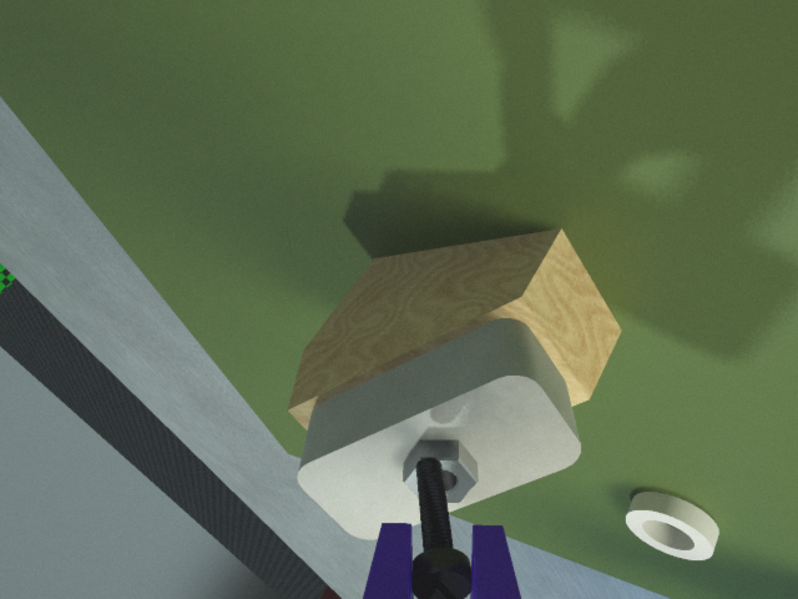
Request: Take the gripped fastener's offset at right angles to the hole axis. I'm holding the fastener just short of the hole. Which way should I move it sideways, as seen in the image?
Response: Right.
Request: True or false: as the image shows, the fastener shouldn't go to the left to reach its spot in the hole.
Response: True
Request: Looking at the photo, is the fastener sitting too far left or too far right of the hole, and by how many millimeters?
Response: Too far left, 2.2 mm
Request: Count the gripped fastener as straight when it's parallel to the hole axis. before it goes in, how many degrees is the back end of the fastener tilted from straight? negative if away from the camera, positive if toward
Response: +2°
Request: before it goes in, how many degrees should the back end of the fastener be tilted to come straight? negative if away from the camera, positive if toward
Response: -2°
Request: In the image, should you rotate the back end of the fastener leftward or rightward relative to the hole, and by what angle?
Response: Leftward, 6°
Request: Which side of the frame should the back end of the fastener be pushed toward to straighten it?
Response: Left
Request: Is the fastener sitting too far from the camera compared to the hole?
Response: No
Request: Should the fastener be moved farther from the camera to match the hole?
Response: Yes
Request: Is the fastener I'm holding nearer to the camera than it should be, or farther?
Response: It's nearer than it should be.
